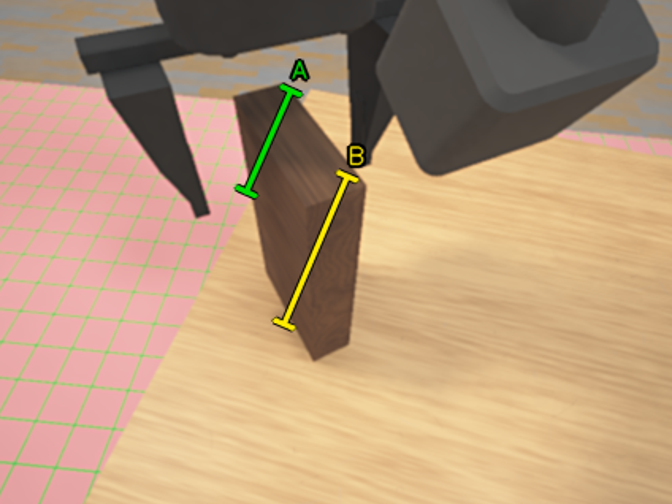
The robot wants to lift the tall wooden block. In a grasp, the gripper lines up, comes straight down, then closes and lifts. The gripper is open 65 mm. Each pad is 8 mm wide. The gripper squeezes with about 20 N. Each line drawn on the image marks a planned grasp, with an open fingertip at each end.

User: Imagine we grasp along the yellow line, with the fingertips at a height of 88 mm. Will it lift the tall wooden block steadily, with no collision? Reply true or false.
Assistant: false
